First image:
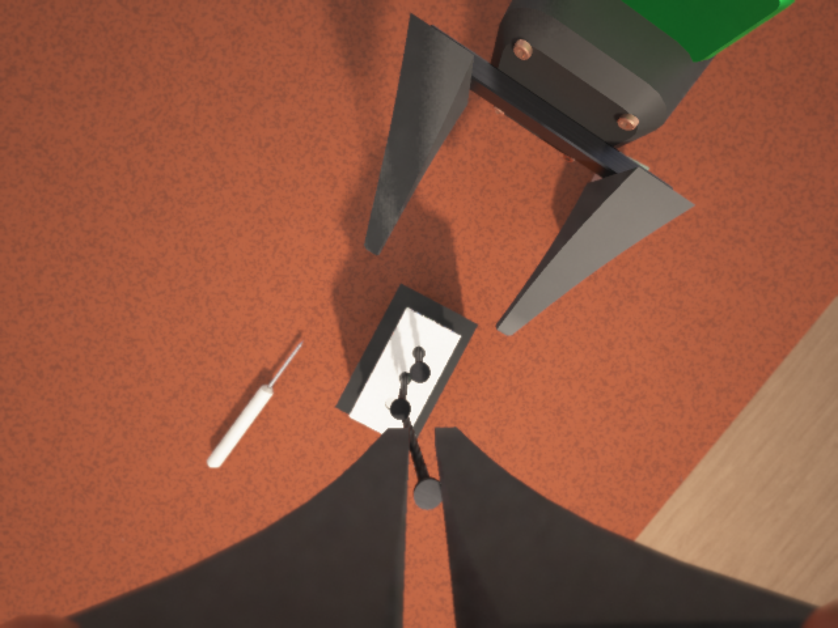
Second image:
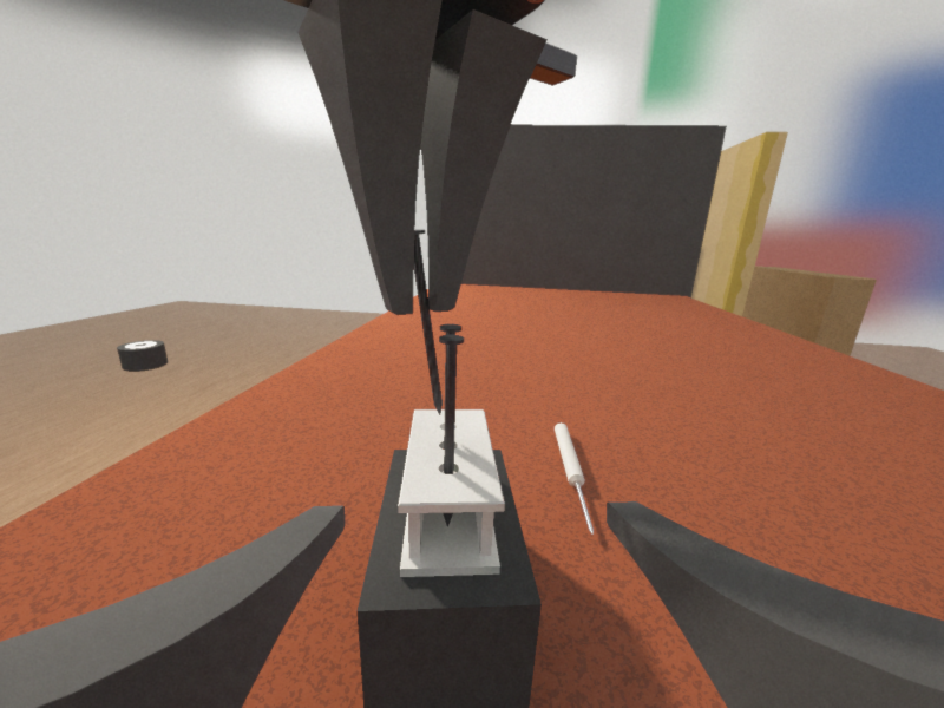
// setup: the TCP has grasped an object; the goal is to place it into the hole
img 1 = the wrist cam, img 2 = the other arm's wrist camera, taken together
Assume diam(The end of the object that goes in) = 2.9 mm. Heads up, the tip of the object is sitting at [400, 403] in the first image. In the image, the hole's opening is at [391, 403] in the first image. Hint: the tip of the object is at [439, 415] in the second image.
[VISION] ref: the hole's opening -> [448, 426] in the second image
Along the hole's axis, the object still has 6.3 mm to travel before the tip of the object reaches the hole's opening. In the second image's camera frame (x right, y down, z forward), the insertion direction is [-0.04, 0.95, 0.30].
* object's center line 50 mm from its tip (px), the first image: [421, 471]
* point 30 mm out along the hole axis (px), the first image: [384, 433]
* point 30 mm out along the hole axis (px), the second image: [449, 343]
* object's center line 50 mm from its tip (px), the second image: [418, 262]
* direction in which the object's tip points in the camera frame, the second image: [0.09, 0.92, 0.37]
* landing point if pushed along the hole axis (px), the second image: [439, 432]
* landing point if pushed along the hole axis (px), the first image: [401, 399]
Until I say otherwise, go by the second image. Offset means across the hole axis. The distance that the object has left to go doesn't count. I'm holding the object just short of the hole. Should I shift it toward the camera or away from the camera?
I should shift it away from the camera.
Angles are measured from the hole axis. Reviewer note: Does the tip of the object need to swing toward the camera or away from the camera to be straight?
The tip needs to swing 4° toward the camera.
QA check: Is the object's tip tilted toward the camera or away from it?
The tip is tilted 4° away from the camera.
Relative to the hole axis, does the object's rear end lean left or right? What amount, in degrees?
left, 8°
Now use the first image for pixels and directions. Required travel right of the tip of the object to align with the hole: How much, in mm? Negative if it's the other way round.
-3.8
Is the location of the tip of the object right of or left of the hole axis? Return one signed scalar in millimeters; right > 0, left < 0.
3.8
